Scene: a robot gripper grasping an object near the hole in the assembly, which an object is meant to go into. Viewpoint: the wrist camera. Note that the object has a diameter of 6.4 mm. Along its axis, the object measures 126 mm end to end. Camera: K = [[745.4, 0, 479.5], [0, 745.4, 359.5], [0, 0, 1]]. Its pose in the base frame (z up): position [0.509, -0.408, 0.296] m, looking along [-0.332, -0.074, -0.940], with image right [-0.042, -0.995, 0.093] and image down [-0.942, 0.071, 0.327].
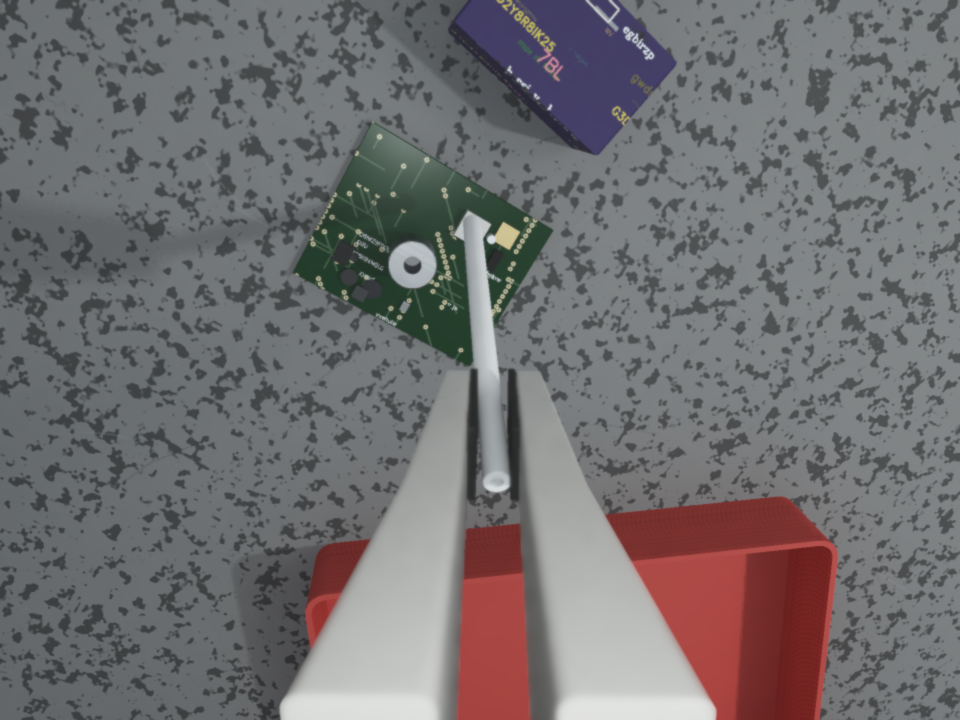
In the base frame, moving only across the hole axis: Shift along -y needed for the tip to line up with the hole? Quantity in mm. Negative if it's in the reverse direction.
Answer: -22.3
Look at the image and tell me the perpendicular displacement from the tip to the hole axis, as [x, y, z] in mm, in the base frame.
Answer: [-16.2, 22.3, 0.0]
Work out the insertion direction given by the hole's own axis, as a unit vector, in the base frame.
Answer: [0.00, 0.00, -1.00]
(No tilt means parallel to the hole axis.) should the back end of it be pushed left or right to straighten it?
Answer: right
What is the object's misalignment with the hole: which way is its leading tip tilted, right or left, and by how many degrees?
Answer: Right, 2 degrees
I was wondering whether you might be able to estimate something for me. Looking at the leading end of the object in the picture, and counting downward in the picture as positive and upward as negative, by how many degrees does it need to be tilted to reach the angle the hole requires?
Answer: +18°
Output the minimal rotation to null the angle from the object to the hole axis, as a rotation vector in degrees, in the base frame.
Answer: [3, 18, 0]
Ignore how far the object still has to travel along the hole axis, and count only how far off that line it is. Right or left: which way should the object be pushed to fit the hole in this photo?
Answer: It should be pushed to the left.
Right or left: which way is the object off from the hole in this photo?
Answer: It's off to the right.
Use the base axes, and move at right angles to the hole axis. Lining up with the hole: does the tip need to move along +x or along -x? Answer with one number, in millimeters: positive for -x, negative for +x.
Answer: 16.2
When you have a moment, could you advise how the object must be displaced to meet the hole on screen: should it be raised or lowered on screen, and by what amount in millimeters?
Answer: Lowered, 17.1 mm
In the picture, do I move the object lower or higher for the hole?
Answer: Move it lower in the picture.
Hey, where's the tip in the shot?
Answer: (471, 222)
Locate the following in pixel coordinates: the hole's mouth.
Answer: (412, 265)
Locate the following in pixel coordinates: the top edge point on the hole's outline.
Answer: (412, 256)
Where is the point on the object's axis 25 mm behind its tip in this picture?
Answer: (475, 257)
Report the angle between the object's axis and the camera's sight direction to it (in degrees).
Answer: 27
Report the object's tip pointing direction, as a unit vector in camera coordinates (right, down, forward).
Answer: [-0.05, -0.61, 0.79]
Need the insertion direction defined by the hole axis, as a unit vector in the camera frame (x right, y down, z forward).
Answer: [-0.09, -0.33, 0.94]
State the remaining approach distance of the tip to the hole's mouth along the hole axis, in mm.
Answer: Can't tell exactly when looking along the axis: roughly 0 to 27 mm. A side view would settle it.
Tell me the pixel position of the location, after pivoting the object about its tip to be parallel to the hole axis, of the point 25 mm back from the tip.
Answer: (478, 234)
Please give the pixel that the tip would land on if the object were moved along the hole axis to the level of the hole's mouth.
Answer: (469, 218)
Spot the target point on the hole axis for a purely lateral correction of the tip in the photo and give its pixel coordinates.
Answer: (412, 271)
